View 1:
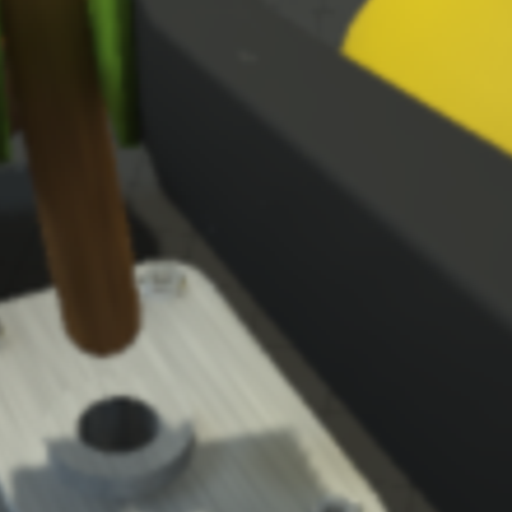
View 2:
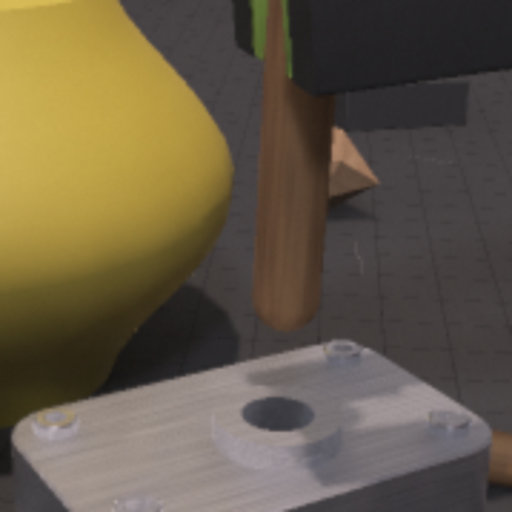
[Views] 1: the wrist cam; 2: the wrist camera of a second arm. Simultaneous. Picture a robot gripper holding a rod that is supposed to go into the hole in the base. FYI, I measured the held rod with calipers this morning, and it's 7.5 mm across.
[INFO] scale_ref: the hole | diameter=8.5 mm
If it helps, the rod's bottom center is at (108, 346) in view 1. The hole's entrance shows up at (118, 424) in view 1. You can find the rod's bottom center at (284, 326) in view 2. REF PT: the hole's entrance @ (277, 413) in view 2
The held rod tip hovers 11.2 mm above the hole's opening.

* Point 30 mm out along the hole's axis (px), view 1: (105, 189)
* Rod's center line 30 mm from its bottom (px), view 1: (57, 89)
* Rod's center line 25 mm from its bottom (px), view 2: (298, 113)
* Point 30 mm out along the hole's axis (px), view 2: (286, 162)
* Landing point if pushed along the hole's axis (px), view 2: (281, 416)
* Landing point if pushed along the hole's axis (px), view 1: (112, 426)
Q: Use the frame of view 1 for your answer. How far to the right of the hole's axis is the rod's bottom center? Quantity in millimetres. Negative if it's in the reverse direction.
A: -0.6
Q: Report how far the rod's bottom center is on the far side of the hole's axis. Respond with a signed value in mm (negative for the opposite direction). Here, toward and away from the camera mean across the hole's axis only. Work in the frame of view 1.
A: -0.3
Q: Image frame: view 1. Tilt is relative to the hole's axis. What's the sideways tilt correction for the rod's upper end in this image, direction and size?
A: Right, 6°
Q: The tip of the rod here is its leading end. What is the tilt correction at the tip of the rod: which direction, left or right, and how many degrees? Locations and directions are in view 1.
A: Left, 6°
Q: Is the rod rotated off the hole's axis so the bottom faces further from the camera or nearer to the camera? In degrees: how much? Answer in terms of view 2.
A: Further, 5 degrees
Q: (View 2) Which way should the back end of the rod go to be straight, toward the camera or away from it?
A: Away from the camera, by 5°.
